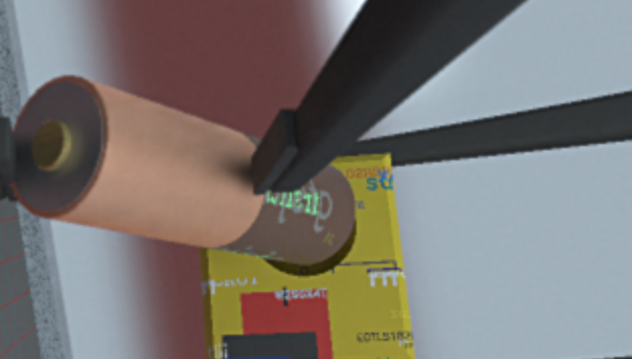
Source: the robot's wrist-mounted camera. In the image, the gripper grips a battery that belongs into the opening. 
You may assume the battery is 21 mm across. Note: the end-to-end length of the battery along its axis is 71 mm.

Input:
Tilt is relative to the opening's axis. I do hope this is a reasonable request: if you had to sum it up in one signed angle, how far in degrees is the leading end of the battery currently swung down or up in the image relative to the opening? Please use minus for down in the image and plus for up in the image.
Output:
+2°
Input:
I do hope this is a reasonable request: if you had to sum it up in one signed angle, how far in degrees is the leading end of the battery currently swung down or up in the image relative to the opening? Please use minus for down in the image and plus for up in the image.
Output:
+2°
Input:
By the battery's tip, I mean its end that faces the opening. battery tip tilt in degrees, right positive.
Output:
34
